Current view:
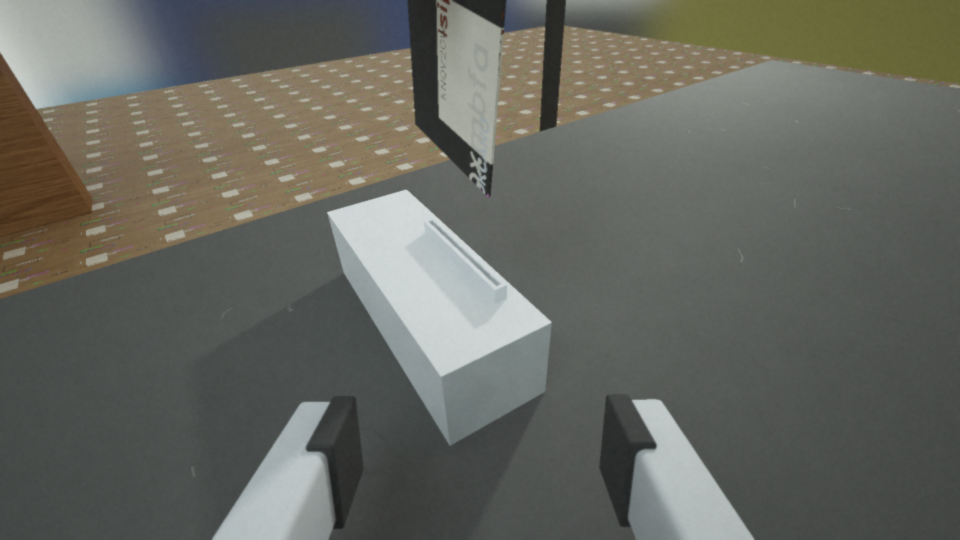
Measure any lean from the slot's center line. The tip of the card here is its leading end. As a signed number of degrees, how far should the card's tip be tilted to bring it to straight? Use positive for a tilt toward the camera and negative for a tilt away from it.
+9°
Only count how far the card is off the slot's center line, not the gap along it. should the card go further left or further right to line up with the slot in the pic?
further right
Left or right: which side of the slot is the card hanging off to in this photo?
left
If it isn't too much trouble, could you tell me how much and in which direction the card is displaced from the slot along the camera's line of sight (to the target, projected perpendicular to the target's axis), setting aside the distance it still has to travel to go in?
4.0 mm away from the camera
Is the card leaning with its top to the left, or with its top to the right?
Top to the right
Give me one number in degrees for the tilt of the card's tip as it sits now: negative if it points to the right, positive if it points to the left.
+4°
